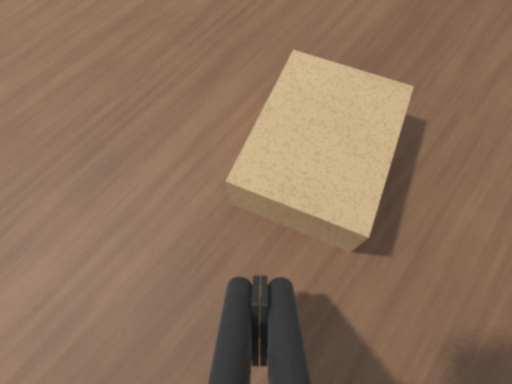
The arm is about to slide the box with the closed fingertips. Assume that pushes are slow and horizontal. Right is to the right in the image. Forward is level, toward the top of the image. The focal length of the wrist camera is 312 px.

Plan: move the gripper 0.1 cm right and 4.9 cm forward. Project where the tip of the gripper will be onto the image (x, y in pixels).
[261, 178]

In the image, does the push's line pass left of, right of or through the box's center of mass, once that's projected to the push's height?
Left of it

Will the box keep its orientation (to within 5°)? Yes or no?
No
